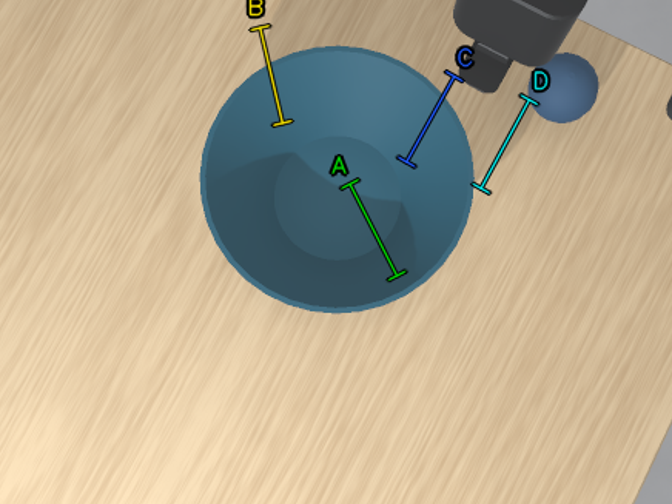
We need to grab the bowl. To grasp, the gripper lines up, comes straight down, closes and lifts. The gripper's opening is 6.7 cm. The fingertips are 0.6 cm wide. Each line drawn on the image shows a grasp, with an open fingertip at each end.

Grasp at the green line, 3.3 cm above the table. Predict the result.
A finger hits the bowl on the way in.
